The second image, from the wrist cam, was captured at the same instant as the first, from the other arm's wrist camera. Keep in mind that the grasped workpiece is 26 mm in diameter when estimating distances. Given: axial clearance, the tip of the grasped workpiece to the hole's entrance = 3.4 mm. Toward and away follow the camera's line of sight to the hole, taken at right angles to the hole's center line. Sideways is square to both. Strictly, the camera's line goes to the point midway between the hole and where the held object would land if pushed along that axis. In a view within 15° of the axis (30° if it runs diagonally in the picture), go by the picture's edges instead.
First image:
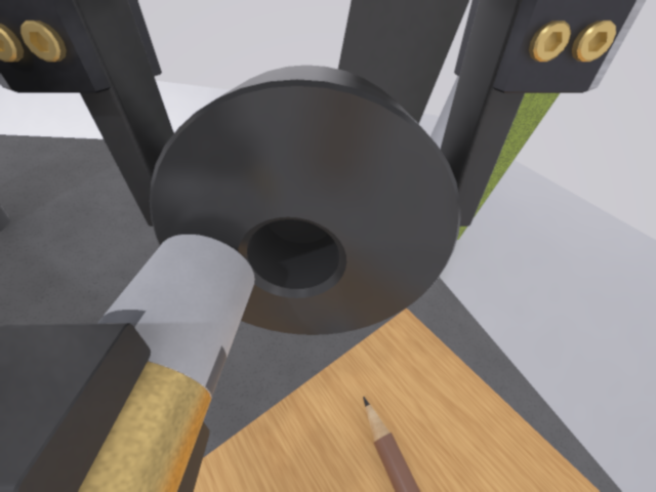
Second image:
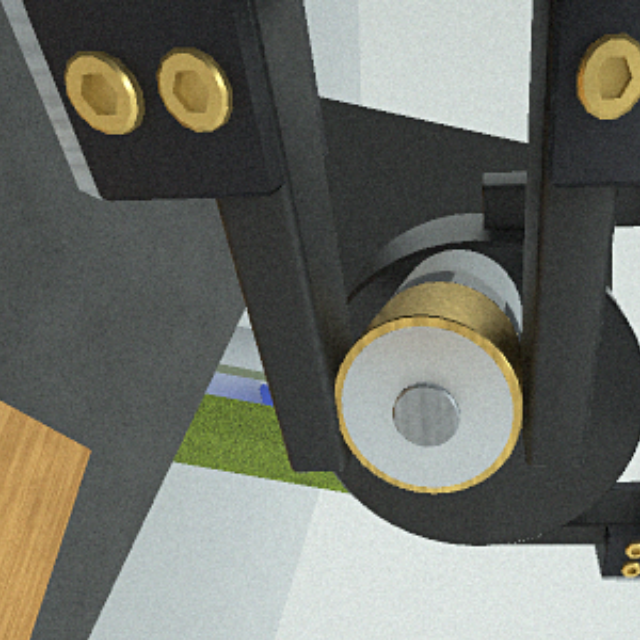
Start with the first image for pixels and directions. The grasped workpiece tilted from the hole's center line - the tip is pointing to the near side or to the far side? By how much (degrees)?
Near side, 5 degrees
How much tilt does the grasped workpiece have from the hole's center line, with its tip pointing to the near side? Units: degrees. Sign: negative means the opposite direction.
5
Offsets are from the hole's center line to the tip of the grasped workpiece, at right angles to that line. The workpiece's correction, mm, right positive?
21 mm
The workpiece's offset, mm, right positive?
-21 mm
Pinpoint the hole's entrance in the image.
(292, 262)
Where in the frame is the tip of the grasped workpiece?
(208, 269)
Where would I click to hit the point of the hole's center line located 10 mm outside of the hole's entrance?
(288, 288)
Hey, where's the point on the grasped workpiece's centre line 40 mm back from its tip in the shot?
(108, 446)
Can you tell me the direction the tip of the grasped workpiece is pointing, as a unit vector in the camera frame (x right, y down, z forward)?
[0.08, -0.67, 0.74]
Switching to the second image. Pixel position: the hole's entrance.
(461, 407)
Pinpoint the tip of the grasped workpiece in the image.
(459, 316)
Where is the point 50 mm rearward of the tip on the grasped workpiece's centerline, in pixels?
(426, 413)
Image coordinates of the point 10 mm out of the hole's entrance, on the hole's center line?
(460, 428)
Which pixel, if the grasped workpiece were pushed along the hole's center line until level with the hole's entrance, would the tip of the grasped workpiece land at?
(460, 311)
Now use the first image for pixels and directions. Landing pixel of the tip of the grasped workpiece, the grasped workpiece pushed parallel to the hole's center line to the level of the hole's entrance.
(212, 261)
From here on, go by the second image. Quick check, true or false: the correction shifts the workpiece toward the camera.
False
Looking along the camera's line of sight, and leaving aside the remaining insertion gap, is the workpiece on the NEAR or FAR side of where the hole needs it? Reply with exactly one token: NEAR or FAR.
NEAR
